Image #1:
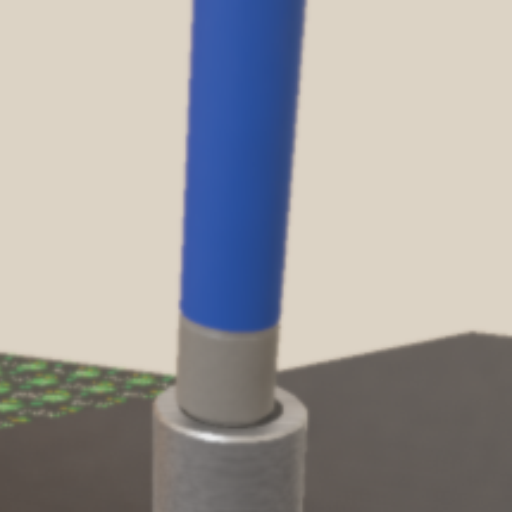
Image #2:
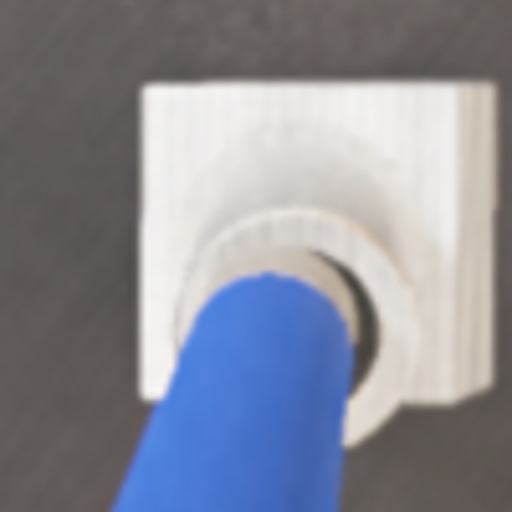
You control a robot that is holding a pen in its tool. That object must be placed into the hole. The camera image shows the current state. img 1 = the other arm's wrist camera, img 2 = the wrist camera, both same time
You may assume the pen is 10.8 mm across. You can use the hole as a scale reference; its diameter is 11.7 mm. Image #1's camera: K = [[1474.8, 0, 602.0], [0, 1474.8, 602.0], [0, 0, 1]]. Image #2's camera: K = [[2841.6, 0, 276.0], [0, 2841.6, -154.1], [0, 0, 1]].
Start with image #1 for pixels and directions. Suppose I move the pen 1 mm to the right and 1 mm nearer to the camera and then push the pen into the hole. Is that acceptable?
Not yet. That move goes the wrong way. Swing the pen's tail end 2 degrees to the left, pivoting on its leading end. Move the pen 1 mm to the right and 1 mm further from the camera. Then guide it straight in.
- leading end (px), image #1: (224, 408)
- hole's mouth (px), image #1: (231, 406)
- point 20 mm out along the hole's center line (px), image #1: (235, 234)
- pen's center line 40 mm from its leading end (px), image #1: (247, 43)
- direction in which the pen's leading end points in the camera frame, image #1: [-0.19, 0.83, 0.52]
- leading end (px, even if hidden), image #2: (277, 321)
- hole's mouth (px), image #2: (295, 333)
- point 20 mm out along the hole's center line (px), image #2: (293, 387)
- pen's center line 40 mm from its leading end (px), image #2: (241, 462)
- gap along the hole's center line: 0 mm
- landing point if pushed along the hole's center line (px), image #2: (277, 320)
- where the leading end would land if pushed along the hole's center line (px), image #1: (224, 410)
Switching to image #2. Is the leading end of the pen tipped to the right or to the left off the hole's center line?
right
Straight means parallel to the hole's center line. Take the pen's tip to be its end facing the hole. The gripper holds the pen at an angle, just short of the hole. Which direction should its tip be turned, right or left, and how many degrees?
Left, 2 degrees
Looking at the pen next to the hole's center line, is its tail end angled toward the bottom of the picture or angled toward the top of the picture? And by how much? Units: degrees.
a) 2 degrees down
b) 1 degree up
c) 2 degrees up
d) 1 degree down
a
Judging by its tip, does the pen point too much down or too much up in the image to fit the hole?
up
